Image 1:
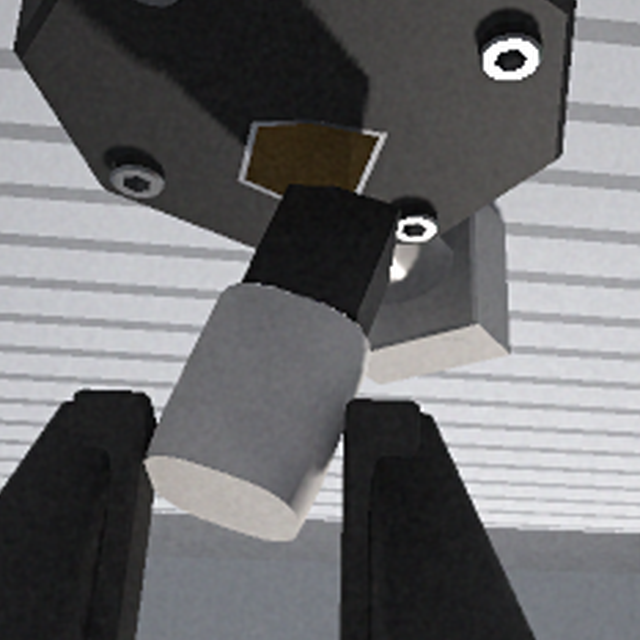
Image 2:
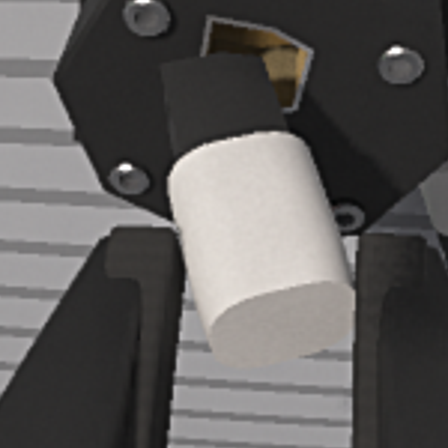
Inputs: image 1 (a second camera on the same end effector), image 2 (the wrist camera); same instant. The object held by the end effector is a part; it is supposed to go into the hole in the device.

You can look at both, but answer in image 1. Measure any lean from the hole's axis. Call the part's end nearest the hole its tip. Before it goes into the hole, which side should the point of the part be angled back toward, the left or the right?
It should be angled back toward the left.
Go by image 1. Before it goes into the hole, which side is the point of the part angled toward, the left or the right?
It's angled toward the right.
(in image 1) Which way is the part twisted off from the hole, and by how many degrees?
Counterclockwise, 12°
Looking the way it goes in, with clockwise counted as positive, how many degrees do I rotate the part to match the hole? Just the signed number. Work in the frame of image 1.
+12
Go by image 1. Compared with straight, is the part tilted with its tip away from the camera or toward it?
It's tilted with its tip away from the camera.
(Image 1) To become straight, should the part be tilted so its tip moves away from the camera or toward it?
It should be tilted so its tip moves toward the camera.
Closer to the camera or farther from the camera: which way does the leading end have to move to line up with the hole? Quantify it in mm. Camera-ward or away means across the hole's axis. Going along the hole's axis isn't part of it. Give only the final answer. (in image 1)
2.1 mm closer
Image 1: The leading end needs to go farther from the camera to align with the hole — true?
no
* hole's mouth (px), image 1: (307, 164)
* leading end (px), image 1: (342, 228)
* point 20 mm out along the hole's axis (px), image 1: (301, 303)
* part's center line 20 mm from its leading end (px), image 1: (285, 355)
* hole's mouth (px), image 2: (252, 71)
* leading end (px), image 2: (214, 93)
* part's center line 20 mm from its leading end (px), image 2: (245, 199)
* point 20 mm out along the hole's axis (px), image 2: (238, 164)
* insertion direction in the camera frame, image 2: [-0.01, -0.77, 0.63]
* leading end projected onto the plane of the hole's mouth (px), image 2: (221, 59)
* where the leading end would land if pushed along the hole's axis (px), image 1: (343, 176)
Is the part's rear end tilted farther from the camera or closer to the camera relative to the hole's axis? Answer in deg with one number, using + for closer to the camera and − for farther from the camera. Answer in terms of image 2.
-2
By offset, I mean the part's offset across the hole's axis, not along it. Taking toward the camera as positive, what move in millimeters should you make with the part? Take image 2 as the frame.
-1.3 mm
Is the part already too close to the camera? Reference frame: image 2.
Yes
